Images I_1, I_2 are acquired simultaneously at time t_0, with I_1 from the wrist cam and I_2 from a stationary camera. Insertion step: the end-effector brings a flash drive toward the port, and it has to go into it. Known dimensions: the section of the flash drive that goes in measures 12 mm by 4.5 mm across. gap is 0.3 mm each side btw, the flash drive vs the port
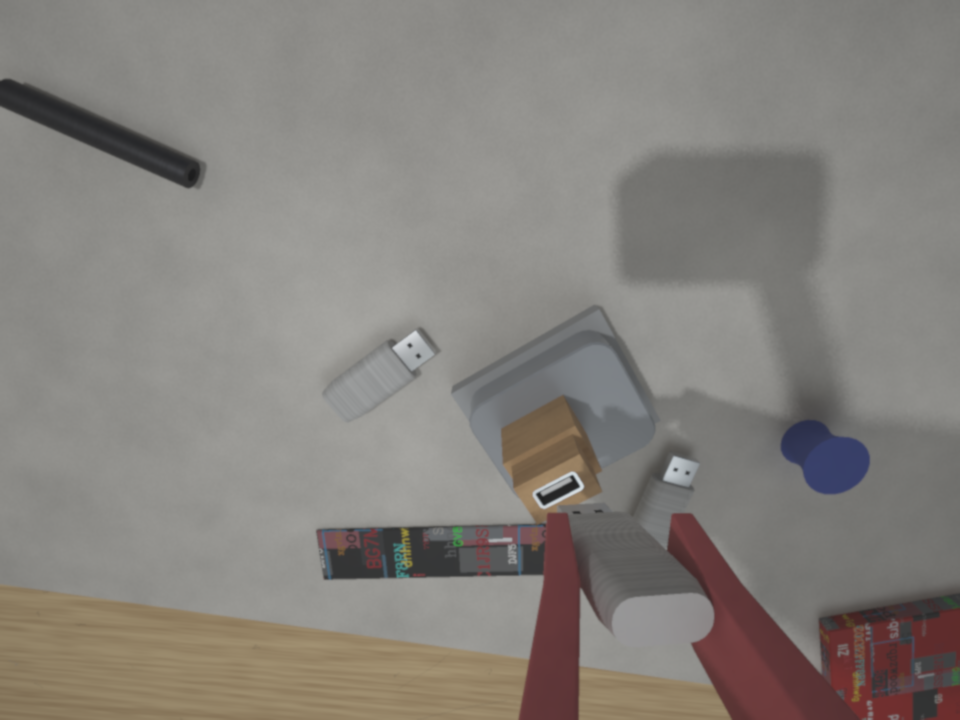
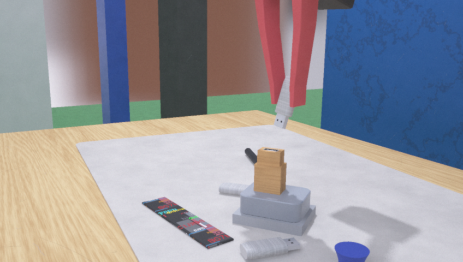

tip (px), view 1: (581, 512)
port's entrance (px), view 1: (557, 490)
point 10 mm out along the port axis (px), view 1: (562, 510)
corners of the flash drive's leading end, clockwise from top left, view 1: (556, 505), (604, 502), (605, 520), (557, 523)
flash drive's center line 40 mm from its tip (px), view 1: (646, 597)
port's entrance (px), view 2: (271, 149)
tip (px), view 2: (279, 127)
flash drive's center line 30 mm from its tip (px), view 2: (288, 95)
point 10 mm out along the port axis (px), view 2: (271, 139)
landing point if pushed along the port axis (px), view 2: (278, 149)
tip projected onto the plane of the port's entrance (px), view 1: (568, 469)
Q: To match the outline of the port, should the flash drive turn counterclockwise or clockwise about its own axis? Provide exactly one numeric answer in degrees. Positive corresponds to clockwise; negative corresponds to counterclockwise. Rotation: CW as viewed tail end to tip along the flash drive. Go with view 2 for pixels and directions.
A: -30.2
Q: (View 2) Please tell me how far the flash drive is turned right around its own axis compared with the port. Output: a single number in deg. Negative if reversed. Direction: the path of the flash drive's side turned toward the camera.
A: -30.2
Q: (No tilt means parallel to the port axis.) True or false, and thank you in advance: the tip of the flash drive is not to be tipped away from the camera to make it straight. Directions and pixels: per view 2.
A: False
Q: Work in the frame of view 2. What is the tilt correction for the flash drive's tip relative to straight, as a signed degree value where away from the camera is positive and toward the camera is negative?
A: +5.2°
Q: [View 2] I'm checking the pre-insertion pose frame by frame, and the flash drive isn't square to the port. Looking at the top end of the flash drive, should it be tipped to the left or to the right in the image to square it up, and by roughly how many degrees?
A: To the left, about 14.1°
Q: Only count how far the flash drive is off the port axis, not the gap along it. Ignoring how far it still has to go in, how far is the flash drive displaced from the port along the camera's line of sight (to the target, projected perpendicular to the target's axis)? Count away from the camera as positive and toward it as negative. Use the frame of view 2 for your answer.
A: +2.6 mm
